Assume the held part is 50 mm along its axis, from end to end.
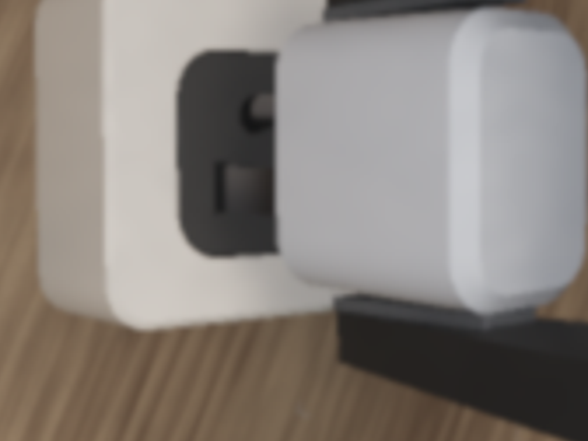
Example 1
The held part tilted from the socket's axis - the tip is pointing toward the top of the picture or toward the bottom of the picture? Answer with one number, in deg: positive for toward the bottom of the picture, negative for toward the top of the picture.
-1.3
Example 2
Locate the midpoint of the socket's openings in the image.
(256, 153)
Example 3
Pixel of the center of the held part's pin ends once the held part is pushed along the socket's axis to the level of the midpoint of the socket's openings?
(228, 151)
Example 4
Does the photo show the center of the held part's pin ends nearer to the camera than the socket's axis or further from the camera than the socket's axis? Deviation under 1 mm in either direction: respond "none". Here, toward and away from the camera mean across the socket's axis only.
Nearer
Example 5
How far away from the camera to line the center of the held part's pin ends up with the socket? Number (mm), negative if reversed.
+5.3
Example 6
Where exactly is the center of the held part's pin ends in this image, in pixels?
(263, 151)
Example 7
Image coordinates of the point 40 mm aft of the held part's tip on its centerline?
(472, 158)
